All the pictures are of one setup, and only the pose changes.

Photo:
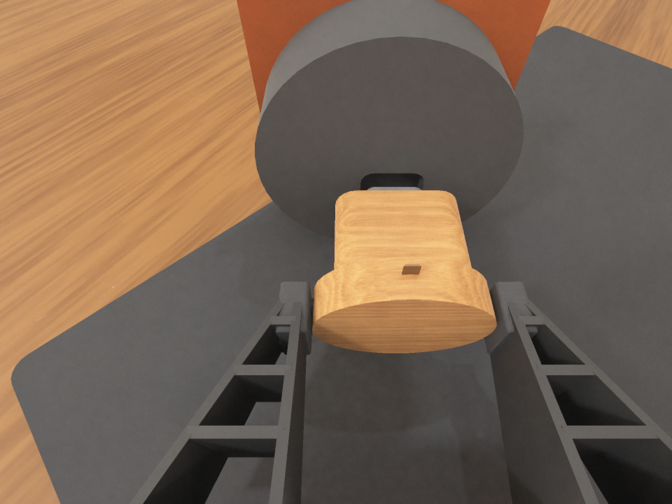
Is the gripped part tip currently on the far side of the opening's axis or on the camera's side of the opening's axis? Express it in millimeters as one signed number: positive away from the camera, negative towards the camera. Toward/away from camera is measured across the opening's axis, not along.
0.0
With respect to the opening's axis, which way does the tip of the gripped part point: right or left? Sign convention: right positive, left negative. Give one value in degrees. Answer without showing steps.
0

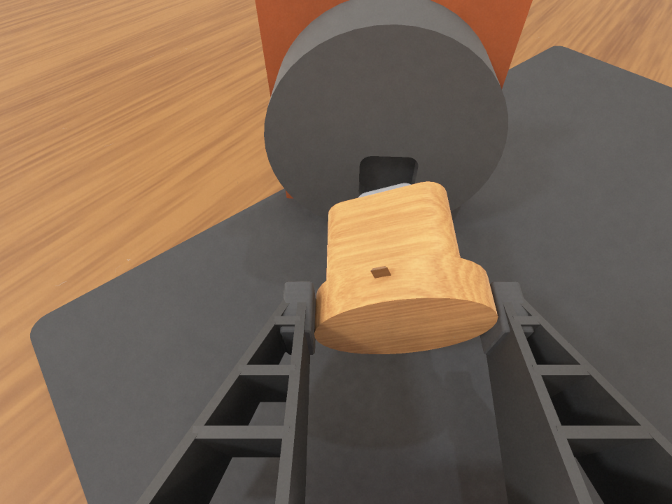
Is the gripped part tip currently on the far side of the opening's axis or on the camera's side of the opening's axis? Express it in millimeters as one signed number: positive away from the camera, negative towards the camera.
-3.8
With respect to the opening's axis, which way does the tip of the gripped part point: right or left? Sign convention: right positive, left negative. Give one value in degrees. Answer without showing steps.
-2

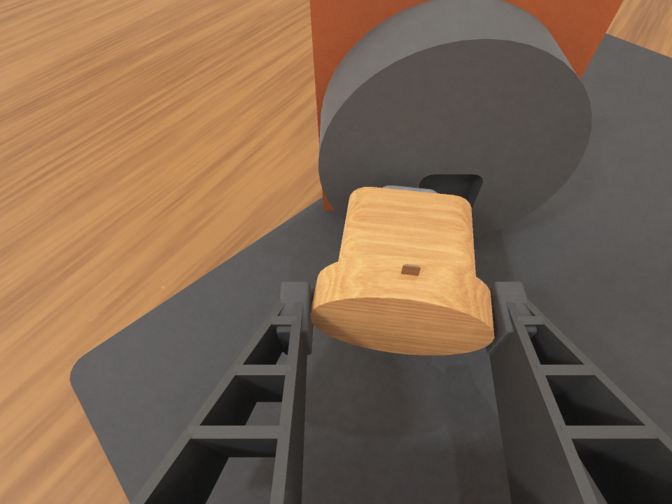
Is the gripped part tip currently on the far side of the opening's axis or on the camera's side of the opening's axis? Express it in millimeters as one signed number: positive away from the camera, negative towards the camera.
-5.7
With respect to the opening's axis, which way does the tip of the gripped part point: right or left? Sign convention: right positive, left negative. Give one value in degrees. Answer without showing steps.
8

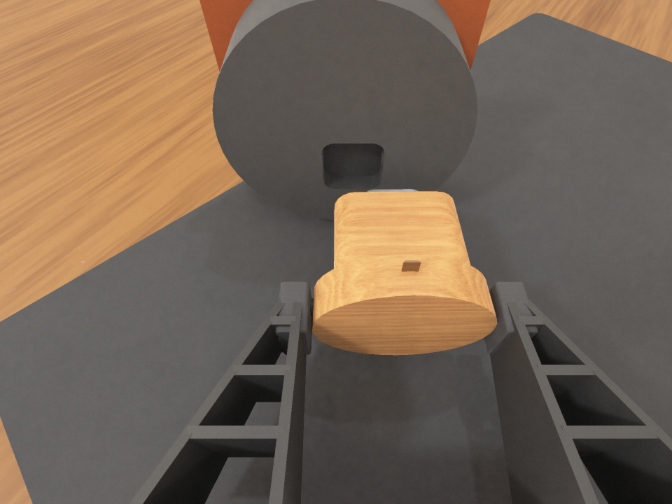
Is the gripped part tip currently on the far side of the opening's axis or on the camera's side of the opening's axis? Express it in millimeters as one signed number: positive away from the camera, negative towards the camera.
8.7
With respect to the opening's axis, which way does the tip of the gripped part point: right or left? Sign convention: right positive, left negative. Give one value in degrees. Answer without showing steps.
-1

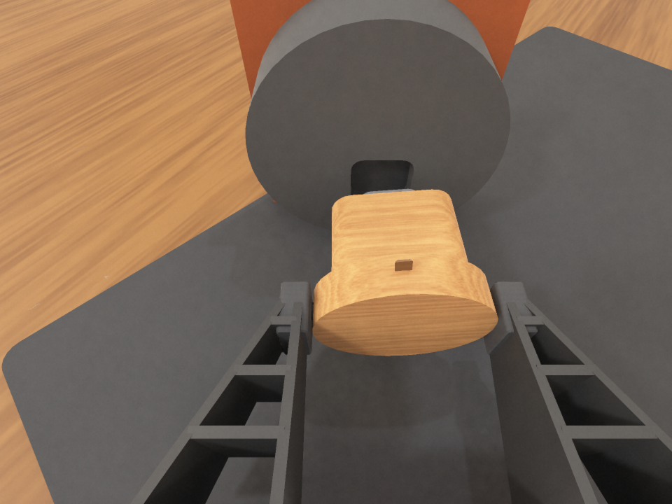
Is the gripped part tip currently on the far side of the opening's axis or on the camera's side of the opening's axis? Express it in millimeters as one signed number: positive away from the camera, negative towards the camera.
4.7
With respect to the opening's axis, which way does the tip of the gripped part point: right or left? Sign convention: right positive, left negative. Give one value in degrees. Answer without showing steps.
-1

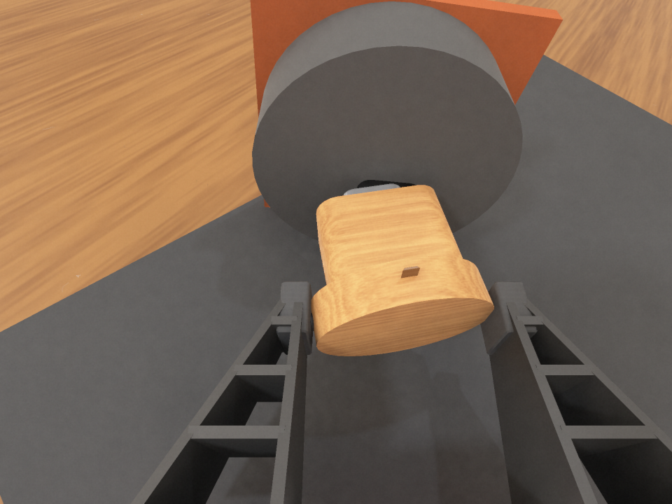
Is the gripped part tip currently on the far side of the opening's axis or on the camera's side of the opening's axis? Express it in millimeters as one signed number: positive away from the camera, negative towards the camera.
-3.4
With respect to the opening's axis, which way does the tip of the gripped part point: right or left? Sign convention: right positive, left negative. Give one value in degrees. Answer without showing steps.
-10

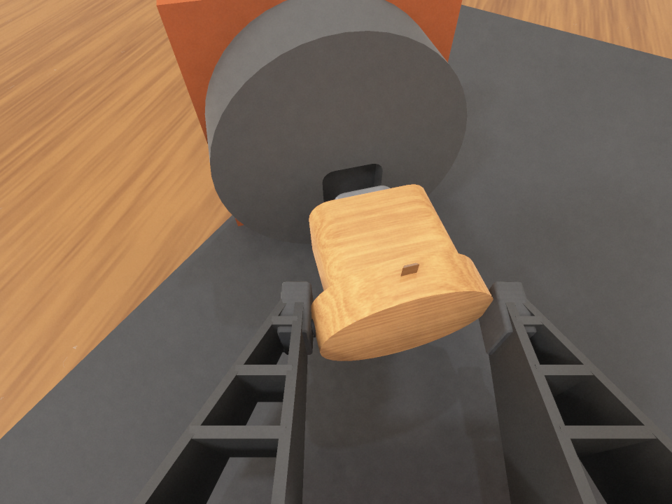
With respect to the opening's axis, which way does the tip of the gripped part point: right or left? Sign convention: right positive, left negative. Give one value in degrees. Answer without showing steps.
0
